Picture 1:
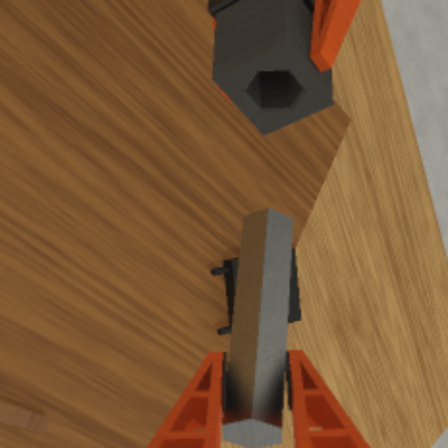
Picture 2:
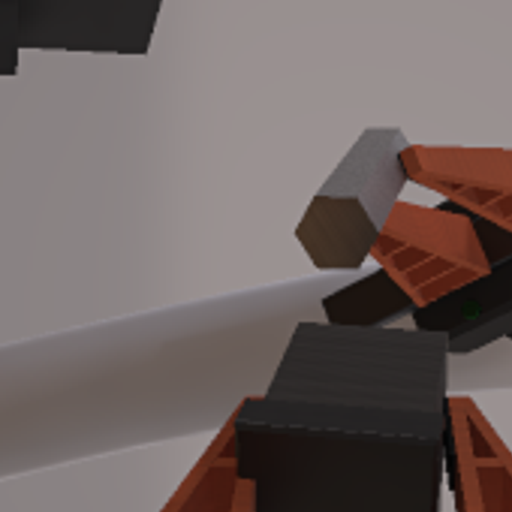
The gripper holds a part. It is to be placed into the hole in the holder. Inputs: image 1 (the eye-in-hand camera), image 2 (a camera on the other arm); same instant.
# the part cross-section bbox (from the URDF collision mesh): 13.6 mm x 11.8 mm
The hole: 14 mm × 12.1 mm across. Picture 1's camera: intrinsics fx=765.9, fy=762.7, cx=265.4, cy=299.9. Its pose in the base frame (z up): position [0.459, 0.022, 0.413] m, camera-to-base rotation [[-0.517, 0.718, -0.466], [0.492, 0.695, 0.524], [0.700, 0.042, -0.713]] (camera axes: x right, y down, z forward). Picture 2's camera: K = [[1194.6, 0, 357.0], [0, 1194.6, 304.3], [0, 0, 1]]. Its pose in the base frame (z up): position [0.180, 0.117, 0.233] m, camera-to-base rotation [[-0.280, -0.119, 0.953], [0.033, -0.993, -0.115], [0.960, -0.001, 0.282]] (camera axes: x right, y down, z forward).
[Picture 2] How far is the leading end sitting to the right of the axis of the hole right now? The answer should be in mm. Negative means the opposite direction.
-13.4

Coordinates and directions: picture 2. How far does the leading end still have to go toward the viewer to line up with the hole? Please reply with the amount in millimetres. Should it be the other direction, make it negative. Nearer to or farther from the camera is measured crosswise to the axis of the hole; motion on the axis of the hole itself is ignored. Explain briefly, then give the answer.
Picture 2: leading end at [336, 233], hole at [372, 399]
Picture 1: leading end at [268, 226], hole at [273, 92]
Let g be the gap along the axis, d the offset away from picture 2's camera, and s the offset to the right in picture 2
s ≈ -13.4 mm
In picture 2 it looks 23.3 mm out along the axis: 0.51 g - 0.86 d - 0.07 s = 23.3
In picture 1 it looks -1.4 mm across the axis (right is positive): -0.77 d + 0.64 s = -1.4
Solving: g = 28.1 mm, d = -9.3 mm
Answer: -9.3

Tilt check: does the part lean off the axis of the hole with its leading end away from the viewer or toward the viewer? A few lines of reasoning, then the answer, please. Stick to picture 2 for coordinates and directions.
Leading end at [336, 233]
50 mm back along its center line: [380, 163]
If it were straight, that would be at [380, 137]
The difference has a component of 23.6 px away from the viewer
At about 4.89 px/mm, that's 23.6 / 4.89 = 4.8 mm
Its tail end leans asin(4.8 / 50) = 6° that way, so its leading end points toward the viewer
Answer: toward

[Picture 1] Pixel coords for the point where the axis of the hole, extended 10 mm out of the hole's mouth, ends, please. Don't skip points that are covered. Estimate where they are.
[273, 123]

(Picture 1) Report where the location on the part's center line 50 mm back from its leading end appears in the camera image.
[253, 412]

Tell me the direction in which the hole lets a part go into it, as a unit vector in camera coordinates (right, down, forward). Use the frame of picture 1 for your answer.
[0.01, -0.86, 0.52]

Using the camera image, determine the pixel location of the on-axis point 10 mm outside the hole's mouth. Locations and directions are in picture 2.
[382, 365]

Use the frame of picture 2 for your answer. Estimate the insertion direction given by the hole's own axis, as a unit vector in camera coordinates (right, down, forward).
[-0.15, 0.42, -0.89]

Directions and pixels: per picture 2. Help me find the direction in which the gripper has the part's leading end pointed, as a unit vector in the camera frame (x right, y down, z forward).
[-0.15, 0.33, -0.93]

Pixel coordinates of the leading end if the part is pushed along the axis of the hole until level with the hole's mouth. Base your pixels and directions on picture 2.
[301, 309]

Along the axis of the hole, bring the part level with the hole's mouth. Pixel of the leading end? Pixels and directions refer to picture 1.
[268, 139]
